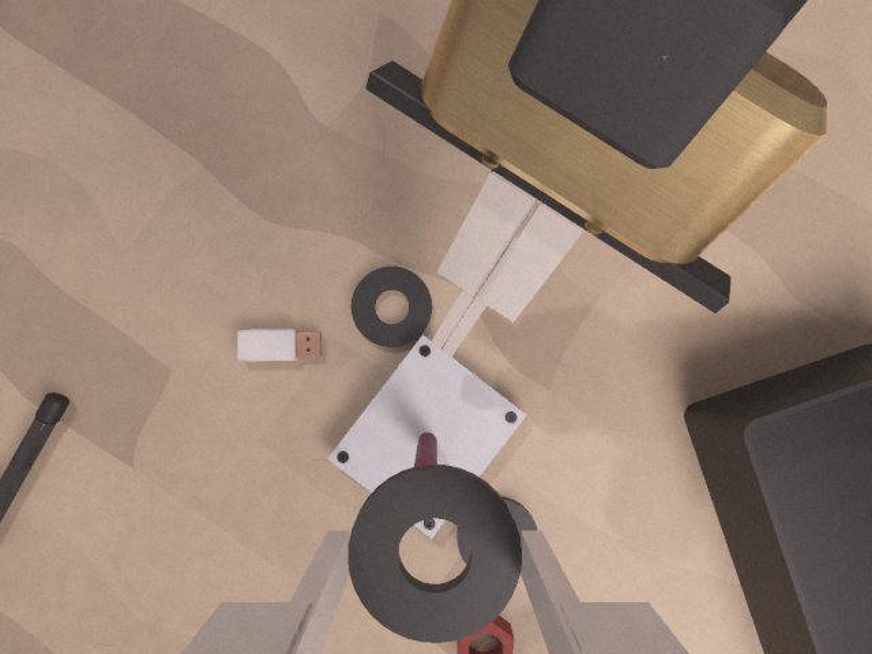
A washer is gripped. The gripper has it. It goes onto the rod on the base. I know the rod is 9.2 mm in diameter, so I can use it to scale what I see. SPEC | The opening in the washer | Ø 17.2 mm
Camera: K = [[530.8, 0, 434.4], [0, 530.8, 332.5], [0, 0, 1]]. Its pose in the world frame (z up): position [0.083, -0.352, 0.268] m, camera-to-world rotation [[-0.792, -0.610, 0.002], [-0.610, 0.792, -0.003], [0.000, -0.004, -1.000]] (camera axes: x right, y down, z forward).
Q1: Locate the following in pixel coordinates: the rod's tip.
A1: [425, 468]
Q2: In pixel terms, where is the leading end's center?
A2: [434, 548]
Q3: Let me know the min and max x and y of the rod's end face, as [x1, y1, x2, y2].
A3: [413, 456, 437, 480]
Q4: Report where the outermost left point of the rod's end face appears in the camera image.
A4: [413, 468]
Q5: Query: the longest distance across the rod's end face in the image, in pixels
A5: 24 px
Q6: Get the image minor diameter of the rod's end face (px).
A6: 24 px
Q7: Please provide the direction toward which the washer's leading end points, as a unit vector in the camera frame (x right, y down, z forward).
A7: [0.00, 0.00, 1.00]
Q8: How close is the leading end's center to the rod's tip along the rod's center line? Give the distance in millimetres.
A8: Unclear from nearly end-on: about 59 to 81 mm. A look from the side would settle it.
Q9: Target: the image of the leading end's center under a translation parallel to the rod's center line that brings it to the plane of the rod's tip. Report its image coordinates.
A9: [434, 468]
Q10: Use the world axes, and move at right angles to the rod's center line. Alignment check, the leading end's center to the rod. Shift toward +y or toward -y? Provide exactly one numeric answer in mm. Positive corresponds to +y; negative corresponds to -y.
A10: +2.0
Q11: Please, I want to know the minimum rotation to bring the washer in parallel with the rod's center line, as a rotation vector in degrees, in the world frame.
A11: [0, 0, 0]
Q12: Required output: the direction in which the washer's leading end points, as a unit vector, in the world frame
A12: [0.00, 0.00, -1.00]
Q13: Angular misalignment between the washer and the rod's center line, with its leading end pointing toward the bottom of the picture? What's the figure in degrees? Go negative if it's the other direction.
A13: 0
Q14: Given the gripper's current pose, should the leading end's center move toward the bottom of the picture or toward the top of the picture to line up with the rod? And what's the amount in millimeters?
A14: up, 0.1 mm
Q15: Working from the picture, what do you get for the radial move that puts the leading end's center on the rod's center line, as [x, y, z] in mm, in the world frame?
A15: [2.8, 2.0, 0.0]
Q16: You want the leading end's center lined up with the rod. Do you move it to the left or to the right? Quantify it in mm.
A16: left, 3.5 mm
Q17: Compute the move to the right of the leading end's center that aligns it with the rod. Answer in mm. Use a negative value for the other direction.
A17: -3.5
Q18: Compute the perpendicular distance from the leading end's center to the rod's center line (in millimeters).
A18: 3.5 mm
